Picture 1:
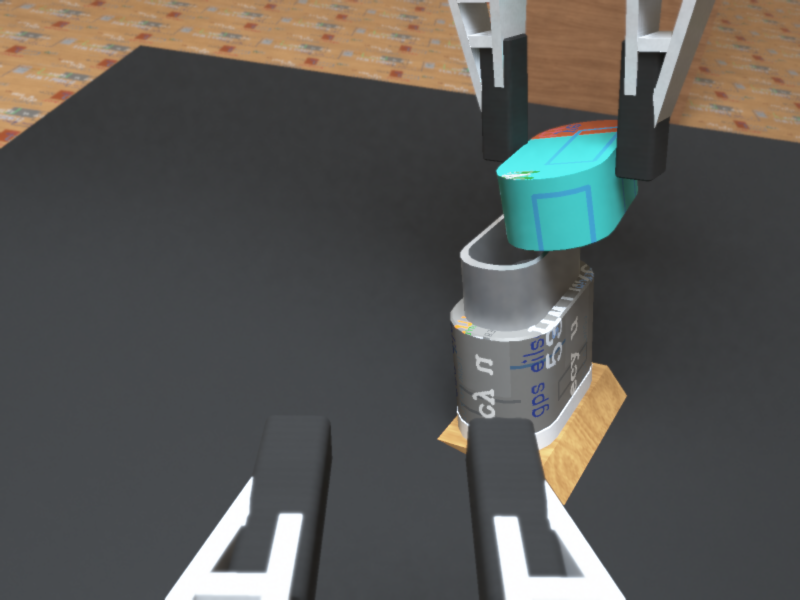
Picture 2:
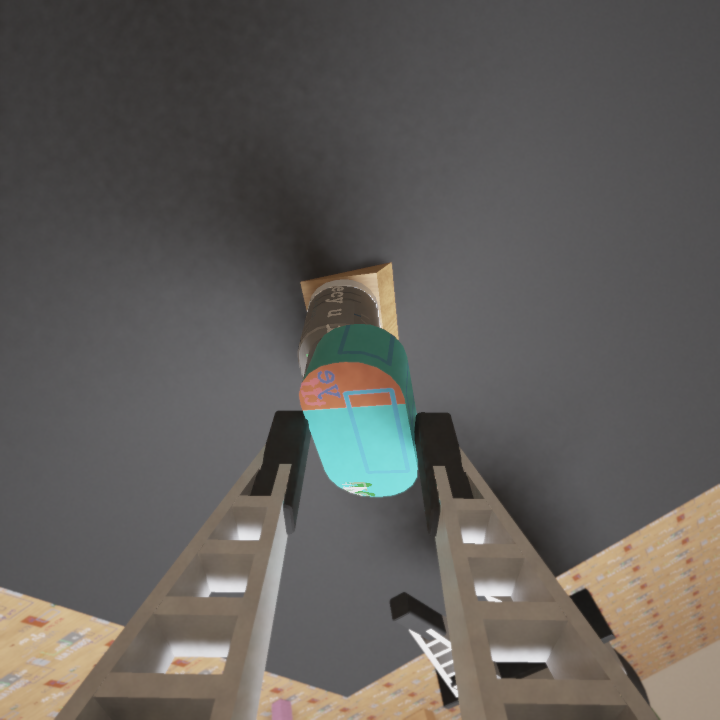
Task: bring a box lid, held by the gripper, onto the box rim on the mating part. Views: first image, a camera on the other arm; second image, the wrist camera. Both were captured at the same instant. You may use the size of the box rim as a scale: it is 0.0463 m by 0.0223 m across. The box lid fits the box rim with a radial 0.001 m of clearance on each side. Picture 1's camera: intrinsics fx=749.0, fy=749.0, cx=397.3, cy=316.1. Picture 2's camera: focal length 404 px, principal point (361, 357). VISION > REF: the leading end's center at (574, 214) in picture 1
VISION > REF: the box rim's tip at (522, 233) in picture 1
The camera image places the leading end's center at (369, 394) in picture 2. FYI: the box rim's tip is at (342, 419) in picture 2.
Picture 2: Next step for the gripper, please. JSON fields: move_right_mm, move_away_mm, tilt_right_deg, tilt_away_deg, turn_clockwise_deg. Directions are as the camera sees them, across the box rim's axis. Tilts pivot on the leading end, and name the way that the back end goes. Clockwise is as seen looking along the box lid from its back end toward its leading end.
{"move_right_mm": -8.5, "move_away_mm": 13.2, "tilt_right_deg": 7, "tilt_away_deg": -1, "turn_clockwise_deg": 4}

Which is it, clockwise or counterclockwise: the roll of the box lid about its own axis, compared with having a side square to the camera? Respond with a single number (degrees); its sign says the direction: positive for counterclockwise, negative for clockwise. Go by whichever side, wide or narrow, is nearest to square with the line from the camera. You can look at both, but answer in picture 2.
+19

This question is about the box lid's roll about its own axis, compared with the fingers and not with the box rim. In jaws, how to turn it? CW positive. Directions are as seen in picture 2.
+12°

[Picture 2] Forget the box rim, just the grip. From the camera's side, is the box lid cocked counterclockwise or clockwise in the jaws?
counterclockwise
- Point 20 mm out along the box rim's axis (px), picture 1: (520, 163)
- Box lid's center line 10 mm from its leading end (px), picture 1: (570, 179)
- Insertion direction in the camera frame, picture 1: [0.10, 0.87, 0.48]
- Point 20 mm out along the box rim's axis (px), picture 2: (339, 464)
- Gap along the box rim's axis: 2.5 mm
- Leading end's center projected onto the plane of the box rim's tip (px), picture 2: (368, 389)
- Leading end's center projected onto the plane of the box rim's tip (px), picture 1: (574, 222)

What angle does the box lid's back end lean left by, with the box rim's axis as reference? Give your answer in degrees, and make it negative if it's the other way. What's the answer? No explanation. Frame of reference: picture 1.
+7

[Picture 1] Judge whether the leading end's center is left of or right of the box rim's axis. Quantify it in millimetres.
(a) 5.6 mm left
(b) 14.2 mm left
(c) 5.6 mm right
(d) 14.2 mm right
d

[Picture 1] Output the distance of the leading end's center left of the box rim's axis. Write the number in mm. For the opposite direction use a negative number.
-14.2
